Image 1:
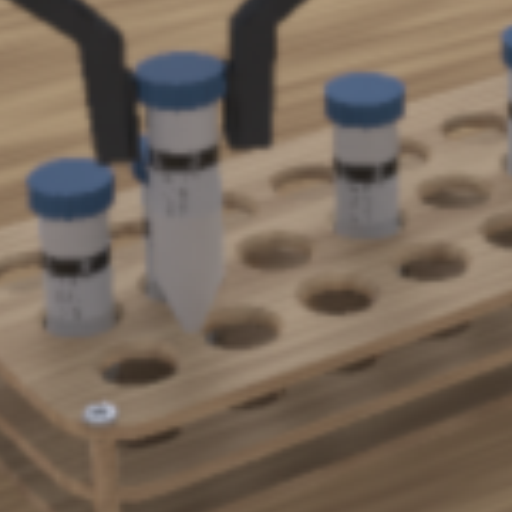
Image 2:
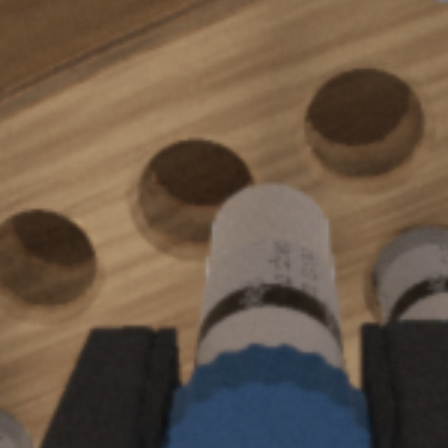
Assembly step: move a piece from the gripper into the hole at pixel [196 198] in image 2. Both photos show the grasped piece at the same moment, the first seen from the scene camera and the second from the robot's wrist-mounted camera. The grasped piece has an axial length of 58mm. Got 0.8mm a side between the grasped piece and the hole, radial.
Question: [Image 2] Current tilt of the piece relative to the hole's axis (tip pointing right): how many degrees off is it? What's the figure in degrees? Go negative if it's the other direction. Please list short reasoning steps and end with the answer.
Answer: Tip at (271, 197)
50 mm back along its center line: (269, 416)
If it were straight, that would be at (273, 399)
The difference has a component of 2.4 px left
At about 11.24 px/mm, that's 2.4 / 11.24 = 0.2 mm
Its tail end leans asin(0.2 / 50) = 0° that way
Final answer: 0

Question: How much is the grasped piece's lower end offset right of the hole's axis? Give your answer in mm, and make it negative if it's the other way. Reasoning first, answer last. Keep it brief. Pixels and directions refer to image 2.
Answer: Tip at (271, 197), hole at (196, 198)
Gap along the axis ≈ 1.0 mm
Pushed straight in, it lands at (271, 194)
Its miss has a component of 74.2 px right
Scale that way ≈ 7.53 px/mm
Offset = 74.2 / 7.53 = 9.9 mm
Final answer: 9.9

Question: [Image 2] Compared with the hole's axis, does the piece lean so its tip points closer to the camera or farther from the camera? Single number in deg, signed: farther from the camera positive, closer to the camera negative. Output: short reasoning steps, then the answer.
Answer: If it were straight, the piece would be seen about 21° from end-on
It's seen about 23° from end-on
Its tail end leans 23 - 21 = 2° farther from the camera, so its tip points closer to the camera
Final answer: -2

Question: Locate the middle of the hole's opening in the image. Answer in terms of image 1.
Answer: (240, 327)

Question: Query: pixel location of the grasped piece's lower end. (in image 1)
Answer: (192, 329)

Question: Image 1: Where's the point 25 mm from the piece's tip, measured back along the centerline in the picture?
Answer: (186, 219)

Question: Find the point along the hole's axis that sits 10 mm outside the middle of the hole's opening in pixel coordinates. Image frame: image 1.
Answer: (238, 284)

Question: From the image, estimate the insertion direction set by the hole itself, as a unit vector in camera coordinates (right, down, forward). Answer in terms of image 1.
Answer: [0.03, 0.92, 0.40]

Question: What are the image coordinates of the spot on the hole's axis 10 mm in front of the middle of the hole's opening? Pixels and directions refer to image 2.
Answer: (191, 227)

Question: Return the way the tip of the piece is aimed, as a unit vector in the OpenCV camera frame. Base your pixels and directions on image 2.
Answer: [0.01, -0.53, 0.85]

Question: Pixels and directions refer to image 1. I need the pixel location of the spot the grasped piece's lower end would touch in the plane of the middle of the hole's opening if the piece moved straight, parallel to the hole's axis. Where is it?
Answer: (192, 334)
